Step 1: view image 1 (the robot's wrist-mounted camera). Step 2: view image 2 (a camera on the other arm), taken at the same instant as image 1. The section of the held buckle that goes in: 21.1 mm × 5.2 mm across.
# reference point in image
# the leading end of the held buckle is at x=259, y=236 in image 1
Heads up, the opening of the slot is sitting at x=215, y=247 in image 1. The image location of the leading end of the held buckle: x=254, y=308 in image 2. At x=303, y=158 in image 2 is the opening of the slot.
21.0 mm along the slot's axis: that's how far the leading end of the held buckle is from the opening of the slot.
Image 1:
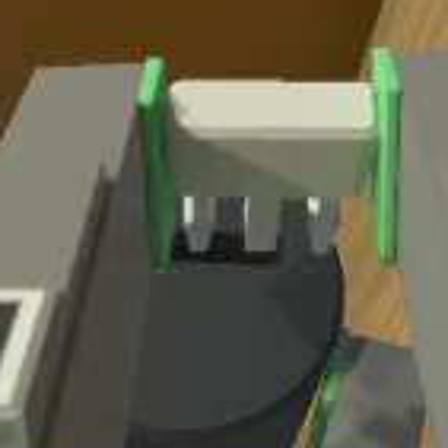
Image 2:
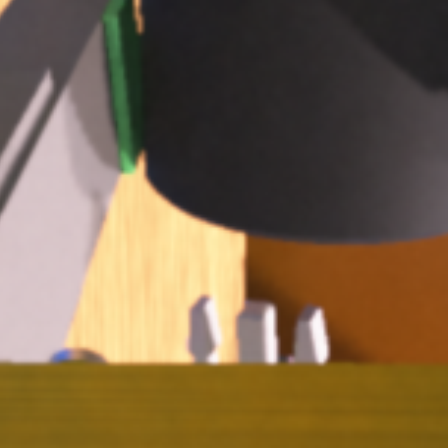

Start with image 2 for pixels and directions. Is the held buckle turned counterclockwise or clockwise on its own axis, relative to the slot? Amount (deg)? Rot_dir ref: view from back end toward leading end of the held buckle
0°

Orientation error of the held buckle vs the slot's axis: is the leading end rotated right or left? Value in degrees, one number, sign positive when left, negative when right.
3

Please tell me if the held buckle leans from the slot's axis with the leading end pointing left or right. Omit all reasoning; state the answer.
Left

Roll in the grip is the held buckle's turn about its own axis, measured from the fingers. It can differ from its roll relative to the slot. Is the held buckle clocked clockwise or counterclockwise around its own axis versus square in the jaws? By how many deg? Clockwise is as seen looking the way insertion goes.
0°

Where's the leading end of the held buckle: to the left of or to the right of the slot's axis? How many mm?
7 mm left

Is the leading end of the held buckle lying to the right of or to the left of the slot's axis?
Left

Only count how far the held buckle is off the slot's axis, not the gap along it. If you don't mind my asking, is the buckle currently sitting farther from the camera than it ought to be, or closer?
closer

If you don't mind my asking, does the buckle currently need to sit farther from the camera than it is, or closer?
farther

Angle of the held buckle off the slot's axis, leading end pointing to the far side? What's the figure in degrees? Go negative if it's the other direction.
1
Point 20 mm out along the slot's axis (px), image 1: x=226, y=182
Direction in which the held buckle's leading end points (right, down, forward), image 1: [0.05, 0.46, 0.89]
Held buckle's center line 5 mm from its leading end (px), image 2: x=255, y=338
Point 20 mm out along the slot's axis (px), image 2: x=301, y=280
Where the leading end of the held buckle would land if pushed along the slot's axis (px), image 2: x=254, y=174
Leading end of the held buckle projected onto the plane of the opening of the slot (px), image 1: x=244, y=301
